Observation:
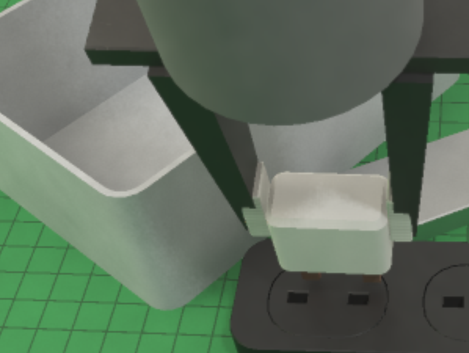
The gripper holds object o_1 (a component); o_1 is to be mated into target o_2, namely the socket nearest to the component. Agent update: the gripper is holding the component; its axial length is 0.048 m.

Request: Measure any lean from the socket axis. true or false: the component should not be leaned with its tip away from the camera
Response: true

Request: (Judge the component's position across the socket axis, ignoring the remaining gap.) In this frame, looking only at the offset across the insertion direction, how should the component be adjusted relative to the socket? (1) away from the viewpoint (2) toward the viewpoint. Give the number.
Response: 2

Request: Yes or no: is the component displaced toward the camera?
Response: No

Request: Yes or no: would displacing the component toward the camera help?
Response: Yes

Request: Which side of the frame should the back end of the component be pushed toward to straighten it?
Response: Right

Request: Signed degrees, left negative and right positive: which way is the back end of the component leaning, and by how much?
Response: -2°

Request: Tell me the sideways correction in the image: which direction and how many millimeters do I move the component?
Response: Left, 6.2 mm

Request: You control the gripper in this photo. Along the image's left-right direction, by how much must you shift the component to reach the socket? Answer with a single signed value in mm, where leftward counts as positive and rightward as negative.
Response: +6.2 mm
